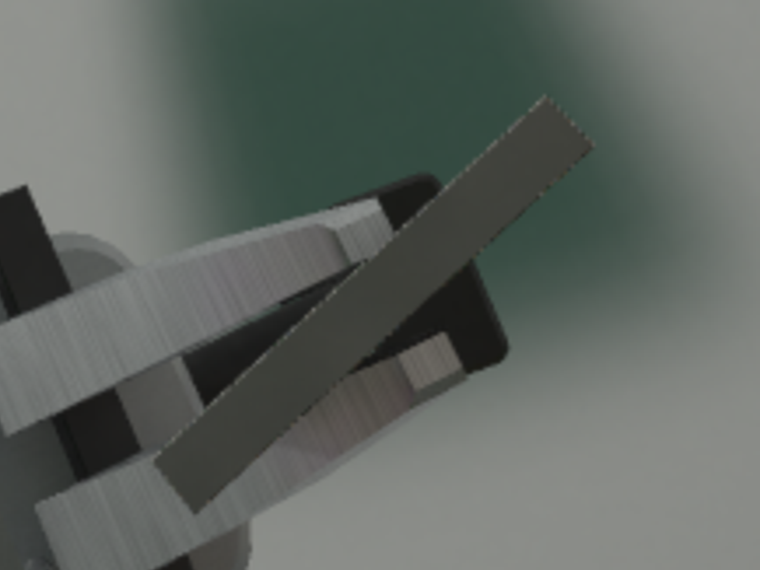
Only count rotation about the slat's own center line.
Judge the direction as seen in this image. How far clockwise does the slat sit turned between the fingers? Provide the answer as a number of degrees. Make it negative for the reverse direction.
-16

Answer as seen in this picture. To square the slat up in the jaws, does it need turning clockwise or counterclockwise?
clockwise
